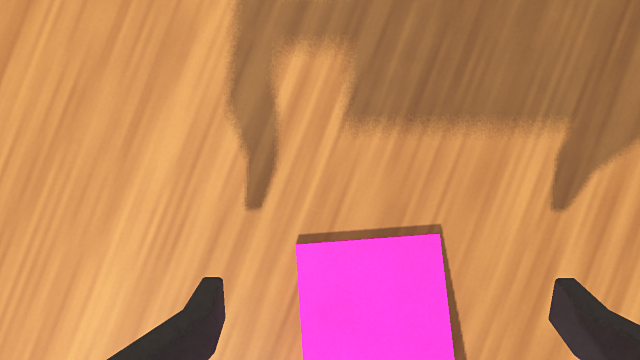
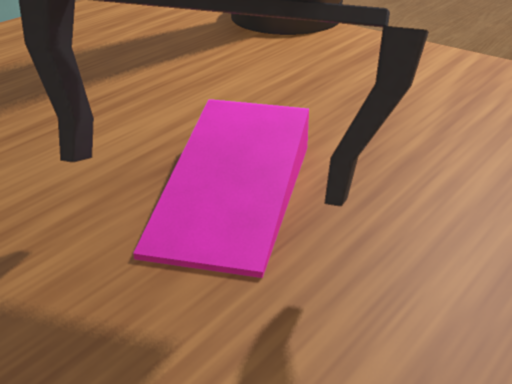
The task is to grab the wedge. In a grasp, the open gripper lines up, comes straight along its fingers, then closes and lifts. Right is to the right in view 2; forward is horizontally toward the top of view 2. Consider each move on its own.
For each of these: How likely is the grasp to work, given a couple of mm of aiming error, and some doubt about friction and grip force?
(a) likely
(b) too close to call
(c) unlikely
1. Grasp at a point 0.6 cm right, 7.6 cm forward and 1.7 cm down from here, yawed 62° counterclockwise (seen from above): c
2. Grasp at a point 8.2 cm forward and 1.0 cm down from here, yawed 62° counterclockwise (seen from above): c
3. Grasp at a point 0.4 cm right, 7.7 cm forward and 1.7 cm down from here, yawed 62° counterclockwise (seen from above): c
